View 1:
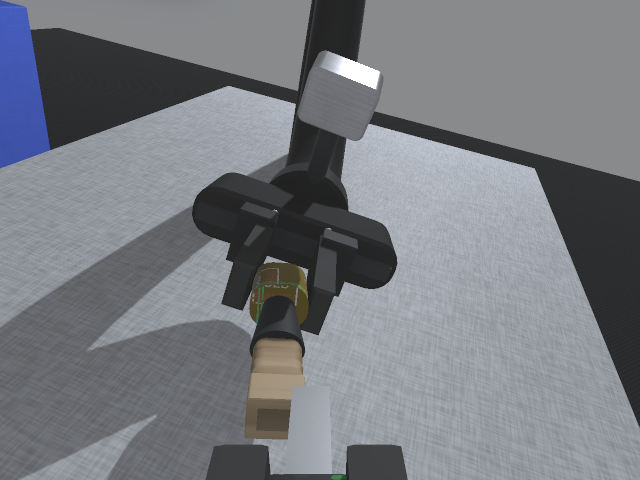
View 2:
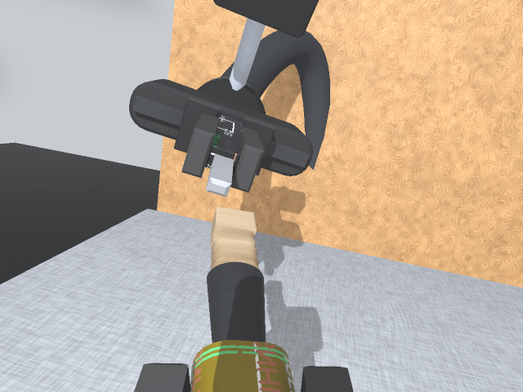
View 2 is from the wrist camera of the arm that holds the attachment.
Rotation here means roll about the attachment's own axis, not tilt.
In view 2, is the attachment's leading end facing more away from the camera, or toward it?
away

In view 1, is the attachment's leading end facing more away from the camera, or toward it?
toward

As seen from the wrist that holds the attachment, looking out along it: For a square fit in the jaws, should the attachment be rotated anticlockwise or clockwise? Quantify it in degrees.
anticlockwise, 13°

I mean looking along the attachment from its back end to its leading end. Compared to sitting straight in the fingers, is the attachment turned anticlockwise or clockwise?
clockwise
